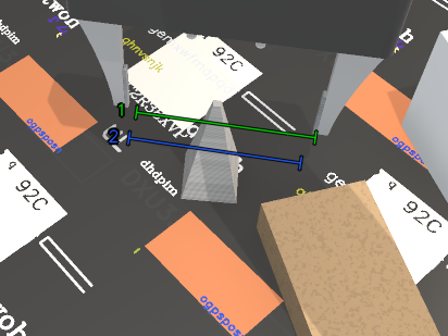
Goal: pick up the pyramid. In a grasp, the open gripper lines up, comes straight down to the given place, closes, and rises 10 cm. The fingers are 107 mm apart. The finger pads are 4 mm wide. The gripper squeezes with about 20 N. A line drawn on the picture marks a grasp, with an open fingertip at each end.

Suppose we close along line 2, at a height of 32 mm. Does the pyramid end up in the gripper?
Yes.
